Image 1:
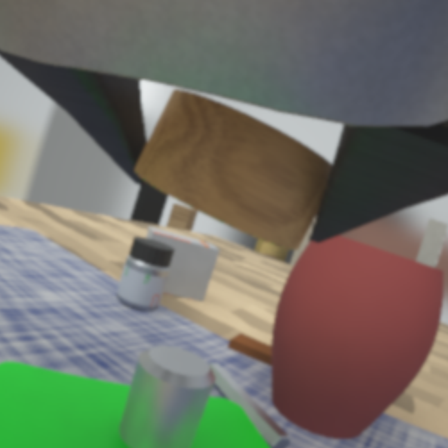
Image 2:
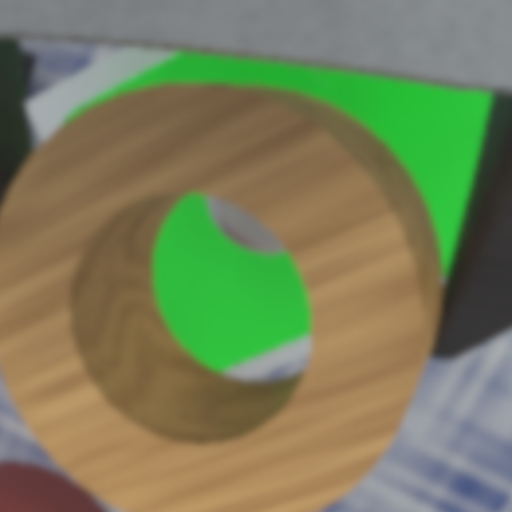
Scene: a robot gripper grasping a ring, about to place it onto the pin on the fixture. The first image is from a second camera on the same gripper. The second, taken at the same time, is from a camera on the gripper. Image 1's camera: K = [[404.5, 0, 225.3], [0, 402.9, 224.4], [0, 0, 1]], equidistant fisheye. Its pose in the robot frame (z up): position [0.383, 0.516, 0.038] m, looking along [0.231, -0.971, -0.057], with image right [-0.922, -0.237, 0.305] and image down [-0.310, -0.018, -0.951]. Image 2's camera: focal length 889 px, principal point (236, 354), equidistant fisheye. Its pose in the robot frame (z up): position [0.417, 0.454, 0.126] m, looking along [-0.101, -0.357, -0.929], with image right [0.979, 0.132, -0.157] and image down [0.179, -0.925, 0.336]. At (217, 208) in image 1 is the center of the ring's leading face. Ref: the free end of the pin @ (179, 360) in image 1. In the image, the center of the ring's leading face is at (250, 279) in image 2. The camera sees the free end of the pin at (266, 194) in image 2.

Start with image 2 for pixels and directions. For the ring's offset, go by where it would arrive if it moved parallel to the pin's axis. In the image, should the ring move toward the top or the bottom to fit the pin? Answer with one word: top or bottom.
top
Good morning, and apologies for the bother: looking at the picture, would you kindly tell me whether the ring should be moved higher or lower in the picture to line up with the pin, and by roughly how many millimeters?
Higher, by 3 mm
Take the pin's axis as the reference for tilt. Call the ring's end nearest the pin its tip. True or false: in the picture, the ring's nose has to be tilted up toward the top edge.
True
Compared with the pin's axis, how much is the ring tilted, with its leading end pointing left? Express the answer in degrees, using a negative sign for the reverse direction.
-9
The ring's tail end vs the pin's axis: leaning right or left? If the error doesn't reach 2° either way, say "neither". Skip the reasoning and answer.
left
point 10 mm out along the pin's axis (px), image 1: (191, 321)
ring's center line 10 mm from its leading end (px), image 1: (236, 168)
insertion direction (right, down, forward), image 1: [-0.31, 0.95, 0.06]
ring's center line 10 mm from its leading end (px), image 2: (219, 299)
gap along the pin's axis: 36 mm
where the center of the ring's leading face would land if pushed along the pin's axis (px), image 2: (285, 215)
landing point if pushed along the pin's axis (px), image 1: (171, 351)
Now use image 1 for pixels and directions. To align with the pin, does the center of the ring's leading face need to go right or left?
right
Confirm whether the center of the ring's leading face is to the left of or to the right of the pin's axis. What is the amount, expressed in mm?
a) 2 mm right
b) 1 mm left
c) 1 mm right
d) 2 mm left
d
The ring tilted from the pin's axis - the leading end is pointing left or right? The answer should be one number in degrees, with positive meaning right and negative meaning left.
-8
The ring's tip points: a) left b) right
a
